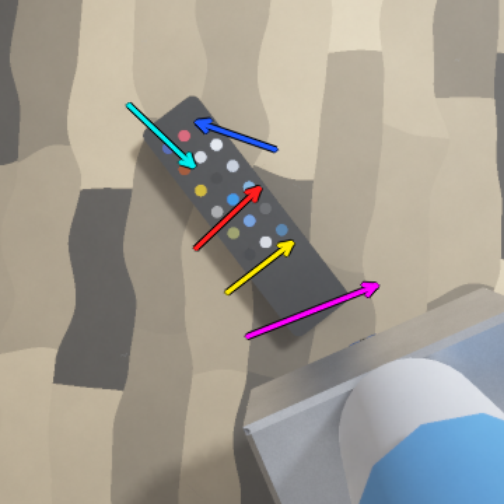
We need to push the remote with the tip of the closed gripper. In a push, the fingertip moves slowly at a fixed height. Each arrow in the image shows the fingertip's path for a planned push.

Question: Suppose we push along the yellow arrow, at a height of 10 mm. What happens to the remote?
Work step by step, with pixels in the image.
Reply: The push goes from [227, 292] to [291, 243].
In the image, it goes mostly right.
The center of mass is at [246, 215].
The push's line passes below the center of mass.
Pushing right, below the center of mass, turns it counterclockwise.
Answer: It slides, and turns counterclockwise by about 30° (seen from above).
